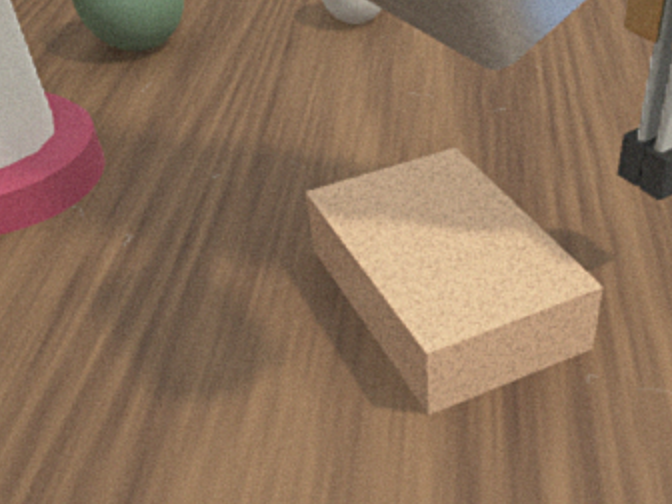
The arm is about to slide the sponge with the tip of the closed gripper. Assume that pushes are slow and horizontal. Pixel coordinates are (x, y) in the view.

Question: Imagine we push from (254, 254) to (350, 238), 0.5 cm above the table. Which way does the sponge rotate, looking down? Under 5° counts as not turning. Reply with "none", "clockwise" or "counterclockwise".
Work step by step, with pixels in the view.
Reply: In the view, it goes mostly right.
The center of mass is at (443, 267). Projected to the push's height, it's at (444, 287).
The push's line passes above the center of mass.
Pushing right, above the center of mass, turns it clockwise.
Answer: clockwise
